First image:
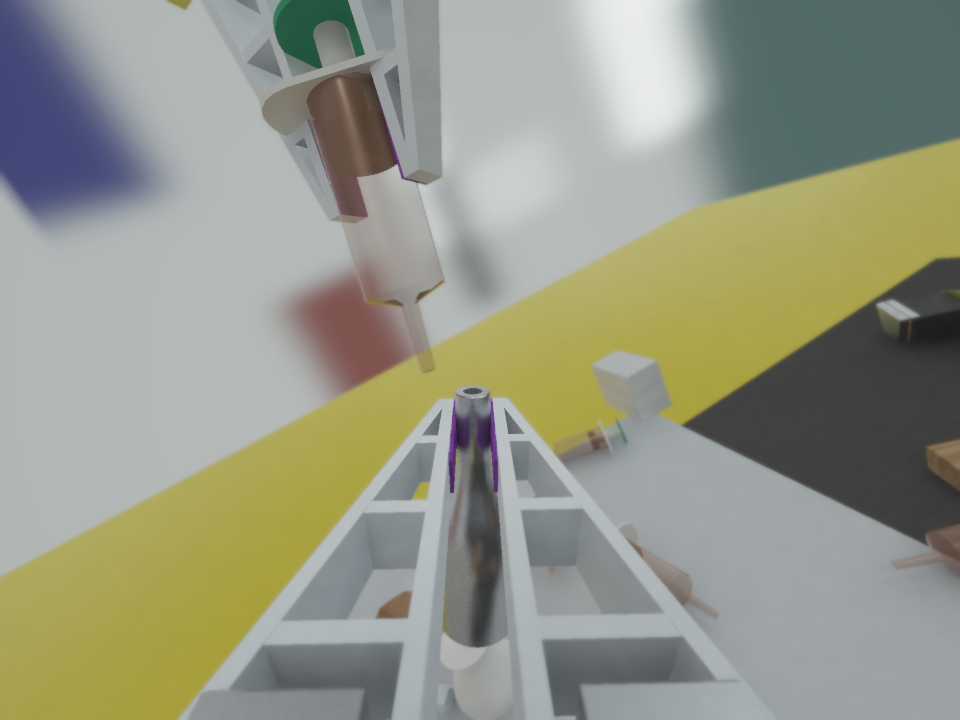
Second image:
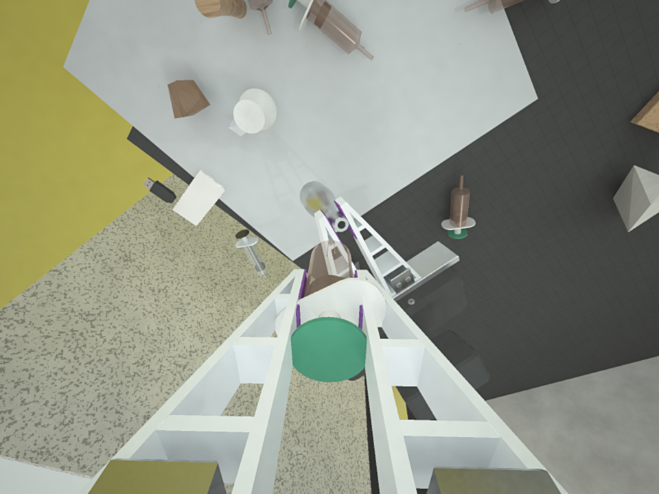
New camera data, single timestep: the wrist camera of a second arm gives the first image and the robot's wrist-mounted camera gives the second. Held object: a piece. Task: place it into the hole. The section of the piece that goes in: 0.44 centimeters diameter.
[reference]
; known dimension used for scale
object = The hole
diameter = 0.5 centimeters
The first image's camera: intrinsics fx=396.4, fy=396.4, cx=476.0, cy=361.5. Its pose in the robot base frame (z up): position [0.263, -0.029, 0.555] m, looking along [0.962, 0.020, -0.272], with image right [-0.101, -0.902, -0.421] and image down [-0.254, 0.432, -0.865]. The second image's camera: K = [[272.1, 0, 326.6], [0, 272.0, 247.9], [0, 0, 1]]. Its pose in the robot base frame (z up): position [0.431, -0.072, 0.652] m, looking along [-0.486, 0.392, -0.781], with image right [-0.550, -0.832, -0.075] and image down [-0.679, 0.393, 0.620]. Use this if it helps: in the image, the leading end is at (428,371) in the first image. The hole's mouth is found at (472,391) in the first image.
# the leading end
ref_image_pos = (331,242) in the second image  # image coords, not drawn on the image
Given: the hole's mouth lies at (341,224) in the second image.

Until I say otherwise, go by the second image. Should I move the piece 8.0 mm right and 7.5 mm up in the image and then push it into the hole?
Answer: No. Swing the piece's back end 17° right, pivoting on its leading end. Then make that move, and push it straight in.
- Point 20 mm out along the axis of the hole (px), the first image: (470,313)
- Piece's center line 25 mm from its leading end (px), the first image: (399,271)
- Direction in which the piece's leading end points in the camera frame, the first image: [0.27, 0.96, 0.10]
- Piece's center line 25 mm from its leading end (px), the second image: (330,263)
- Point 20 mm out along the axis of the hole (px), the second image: (354,237)
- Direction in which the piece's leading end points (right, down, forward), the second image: [0.02, -0.41, 0.91]
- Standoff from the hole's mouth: 6.3 mm
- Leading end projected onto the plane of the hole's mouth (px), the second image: (328,238)
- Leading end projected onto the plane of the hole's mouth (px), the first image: (430,395)
